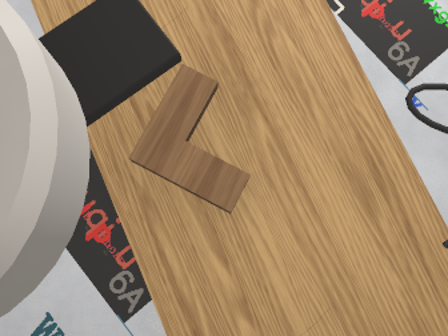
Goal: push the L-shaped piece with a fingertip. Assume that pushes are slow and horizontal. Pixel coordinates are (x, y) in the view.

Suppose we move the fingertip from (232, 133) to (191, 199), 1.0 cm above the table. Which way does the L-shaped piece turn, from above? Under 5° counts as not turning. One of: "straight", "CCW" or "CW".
CW
